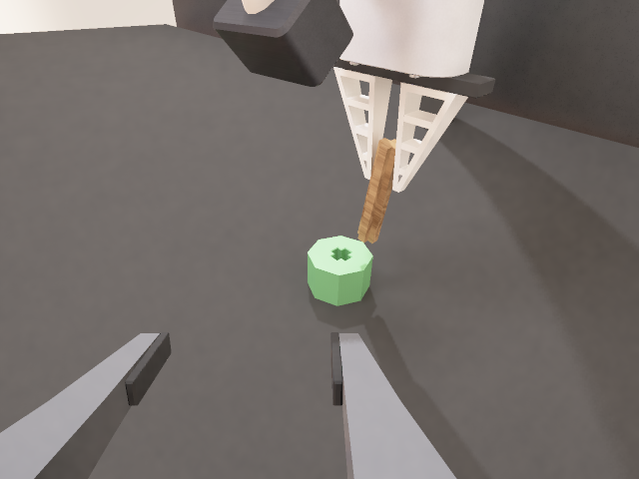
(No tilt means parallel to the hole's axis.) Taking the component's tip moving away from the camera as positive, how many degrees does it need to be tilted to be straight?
-6°
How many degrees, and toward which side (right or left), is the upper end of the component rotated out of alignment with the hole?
6° to the right
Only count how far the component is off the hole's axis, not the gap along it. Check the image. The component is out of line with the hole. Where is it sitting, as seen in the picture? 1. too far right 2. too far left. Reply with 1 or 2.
1
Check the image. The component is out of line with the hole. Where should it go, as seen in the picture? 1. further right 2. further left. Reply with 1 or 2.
2
